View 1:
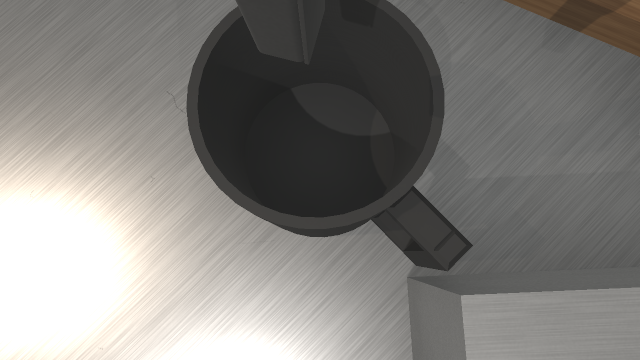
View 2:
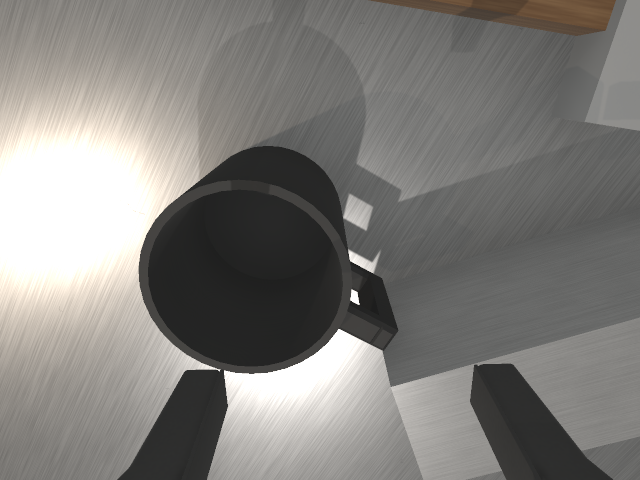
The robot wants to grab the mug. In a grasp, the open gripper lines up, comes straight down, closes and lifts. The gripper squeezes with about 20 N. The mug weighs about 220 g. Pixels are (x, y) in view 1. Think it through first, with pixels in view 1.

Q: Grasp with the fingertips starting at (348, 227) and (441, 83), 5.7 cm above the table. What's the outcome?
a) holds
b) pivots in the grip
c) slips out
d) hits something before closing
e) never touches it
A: Way in: a finger hits the mug at (349, 222).
Answer: d
